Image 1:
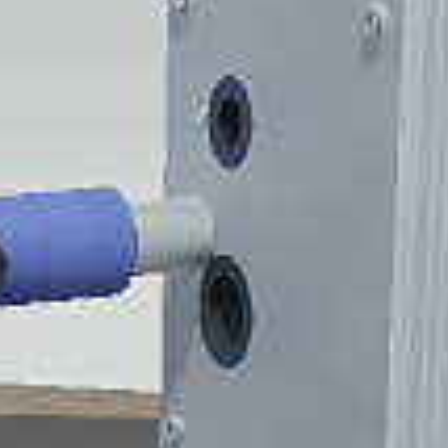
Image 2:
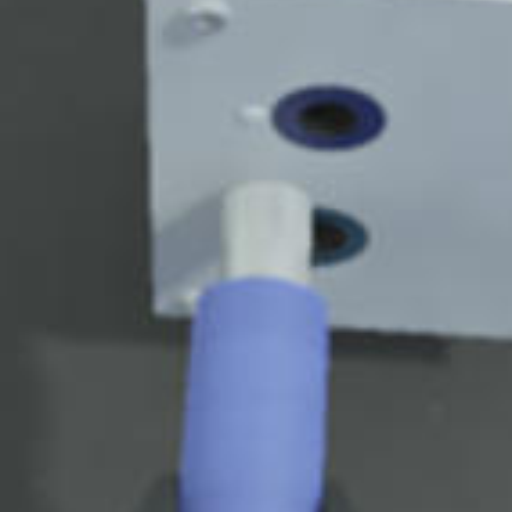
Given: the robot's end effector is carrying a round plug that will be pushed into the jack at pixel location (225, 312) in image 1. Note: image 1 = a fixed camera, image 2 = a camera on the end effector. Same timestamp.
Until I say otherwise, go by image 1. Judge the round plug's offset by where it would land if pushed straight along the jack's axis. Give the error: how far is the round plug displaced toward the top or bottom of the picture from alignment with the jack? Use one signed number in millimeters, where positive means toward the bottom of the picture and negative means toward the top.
-10.5 mm
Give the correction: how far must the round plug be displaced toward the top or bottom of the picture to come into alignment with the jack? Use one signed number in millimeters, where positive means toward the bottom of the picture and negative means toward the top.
+10.5 mm
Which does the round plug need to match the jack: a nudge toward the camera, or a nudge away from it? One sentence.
It needs a nudge toward the camera.
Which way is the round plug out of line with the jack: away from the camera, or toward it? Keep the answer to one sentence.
It is out of line away from the camera.
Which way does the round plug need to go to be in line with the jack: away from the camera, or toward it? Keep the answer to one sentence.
It needs to go toward the camera.
